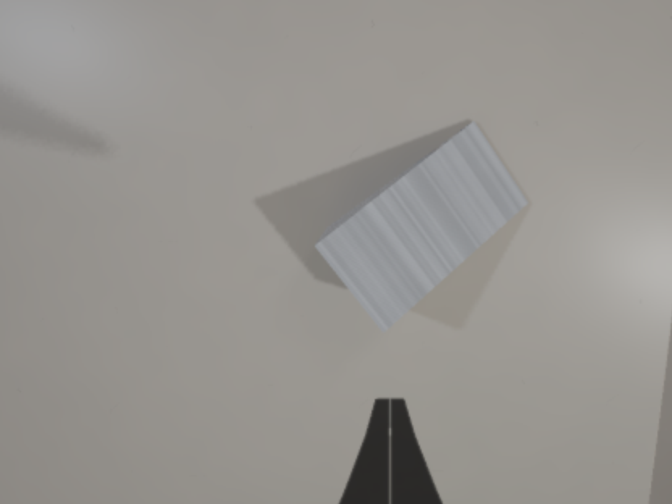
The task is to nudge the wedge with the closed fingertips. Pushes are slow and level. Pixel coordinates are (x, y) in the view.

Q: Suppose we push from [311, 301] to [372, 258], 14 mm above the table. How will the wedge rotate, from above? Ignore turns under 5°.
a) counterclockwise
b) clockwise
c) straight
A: c
